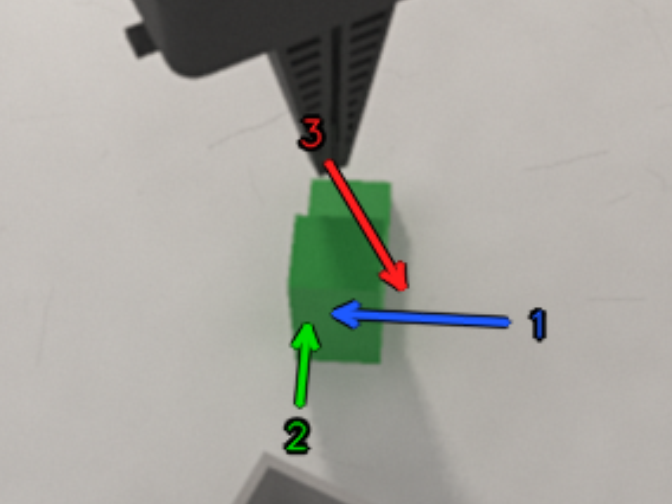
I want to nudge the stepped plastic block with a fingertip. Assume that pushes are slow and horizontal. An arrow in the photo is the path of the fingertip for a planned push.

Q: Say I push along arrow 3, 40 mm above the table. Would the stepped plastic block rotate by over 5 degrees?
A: Yes.
